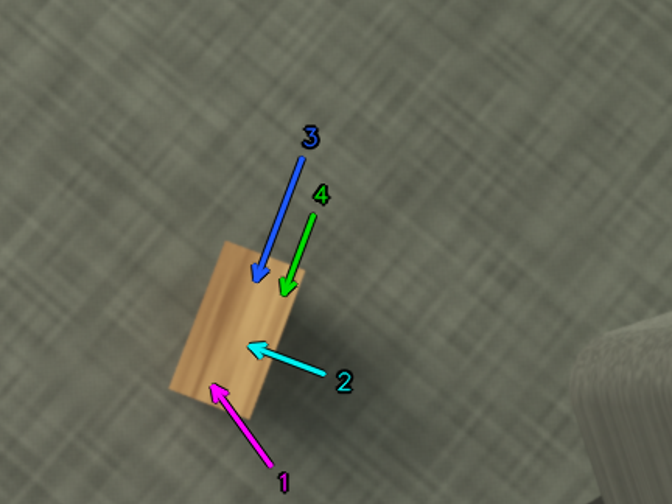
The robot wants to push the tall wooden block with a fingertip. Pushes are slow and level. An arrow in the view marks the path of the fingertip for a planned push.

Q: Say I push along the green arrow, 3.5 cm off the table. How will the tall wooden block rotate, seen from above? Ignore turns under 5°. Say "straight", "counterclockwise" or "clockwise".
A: clockwise

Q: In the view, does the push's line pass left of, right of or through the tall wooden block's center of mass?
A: Right of it

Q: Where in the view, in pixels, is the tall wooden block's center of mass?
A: (234, 335)

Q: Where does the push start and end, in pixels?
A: From (313, 215) to (284, 293)
